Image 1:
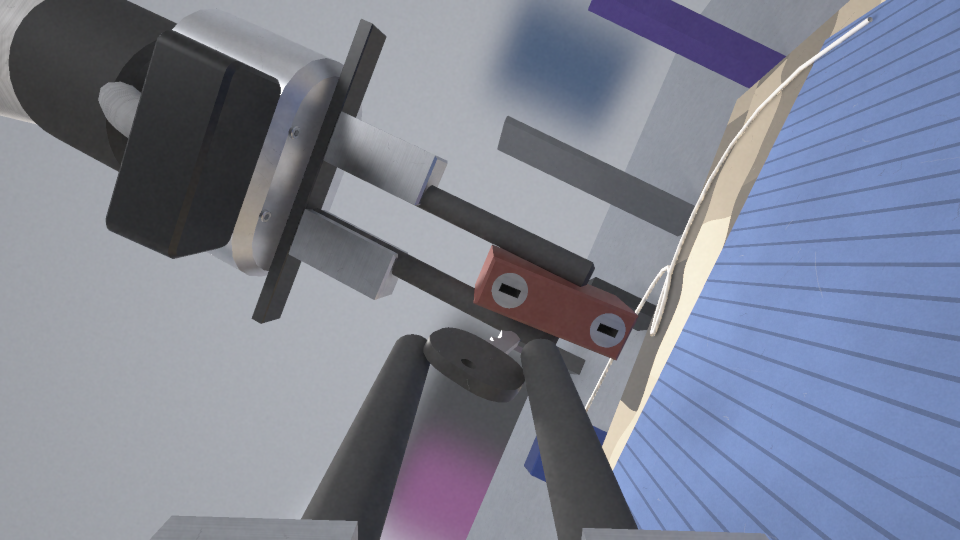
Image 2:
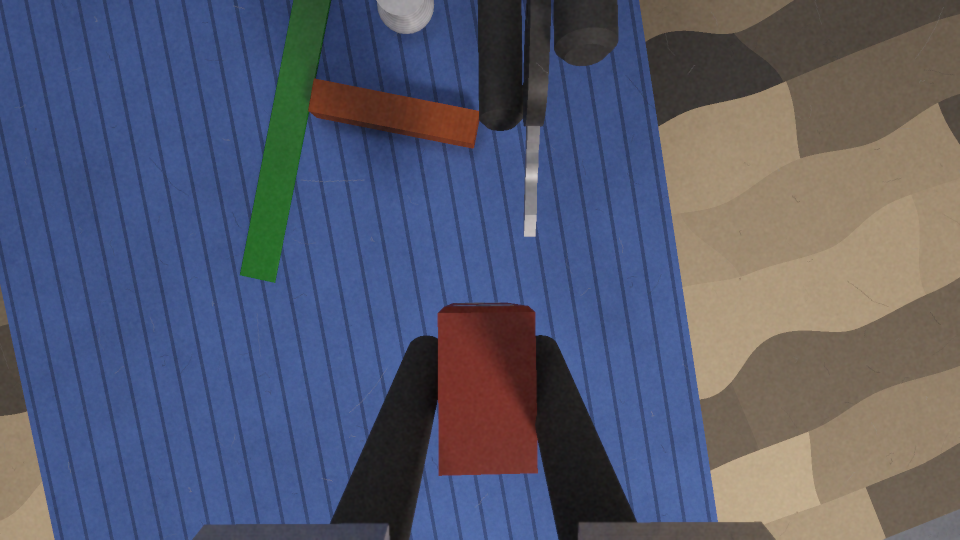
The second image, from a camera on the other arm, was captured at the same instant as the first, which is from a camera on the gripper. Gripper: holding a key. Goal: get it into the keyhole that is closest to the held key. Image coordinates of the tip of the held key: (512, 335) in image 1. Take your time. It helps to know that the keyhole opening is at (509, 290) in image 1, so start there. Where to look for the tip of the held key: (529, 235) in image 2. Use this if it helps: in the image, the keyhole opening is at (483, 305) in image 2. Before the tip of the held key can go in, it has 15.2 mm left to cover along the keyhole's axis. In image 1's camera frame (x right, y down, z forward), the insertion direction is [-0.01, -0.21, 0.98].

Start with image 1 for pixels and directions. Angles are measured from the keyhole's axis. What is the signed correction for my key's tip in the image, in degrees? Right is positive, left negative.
-16°
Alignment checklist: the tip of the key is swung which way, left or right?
right
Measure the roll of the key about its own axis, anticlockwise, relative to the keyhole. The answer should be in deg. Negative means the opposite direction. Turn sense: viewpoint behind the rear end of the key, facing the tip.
-4
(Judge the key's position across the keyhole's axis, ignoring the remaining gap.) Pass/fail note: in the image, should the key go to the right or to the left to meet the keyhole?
To the right
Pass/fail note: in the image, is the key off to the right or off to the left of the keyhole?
Off to the left
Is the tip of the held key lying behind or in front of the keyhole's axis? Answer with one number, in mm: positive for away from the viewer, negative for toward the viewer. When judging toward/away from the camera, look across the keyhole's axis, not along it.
11.0
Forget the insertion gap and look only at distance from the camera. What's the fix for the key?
Move it toward the camera.
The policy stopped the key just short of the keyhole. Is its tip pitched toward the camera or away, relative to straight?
Its tip is pitched away from the camera.
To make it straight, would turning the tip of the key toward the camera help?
Yes
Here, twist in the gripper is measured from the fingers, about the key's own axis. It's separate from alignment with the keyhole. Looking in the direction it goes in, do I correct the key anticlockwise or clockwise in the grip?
anticlockwise
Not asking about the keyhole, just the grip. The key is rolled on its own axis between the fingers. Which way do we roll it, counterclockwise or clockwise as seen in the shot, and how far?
Counterclockwise, 26°
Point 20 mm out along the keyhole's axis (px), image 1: (513, 305)
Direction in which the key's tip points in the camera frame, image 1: [0.31, -0.07, 0.95]
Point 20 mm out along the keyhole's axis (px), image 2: (482, 210)
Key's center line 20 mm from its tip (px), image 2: (532, 140)
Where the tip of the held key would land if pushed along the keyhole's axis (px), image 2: (530, 304)
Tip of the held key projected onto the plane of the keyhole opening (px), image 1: (509, 321)
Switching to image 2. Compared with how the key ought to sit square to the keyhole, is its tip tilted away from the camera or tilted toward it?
Away from the camera
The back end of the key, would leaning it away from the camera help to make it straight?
Yes
